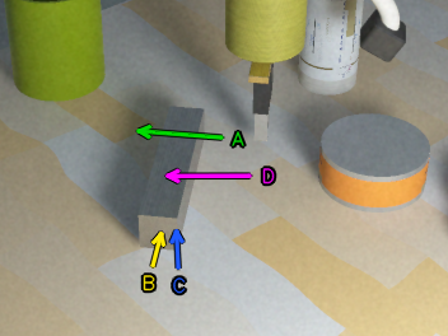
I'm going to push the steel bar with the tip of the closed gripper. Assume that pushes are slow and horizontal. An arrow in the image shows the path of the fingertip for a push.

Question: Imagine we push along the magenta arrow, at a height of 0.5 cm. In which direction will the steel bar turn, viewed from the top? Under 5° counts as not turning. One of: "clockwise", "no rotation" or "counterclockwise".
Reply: counterclockwise
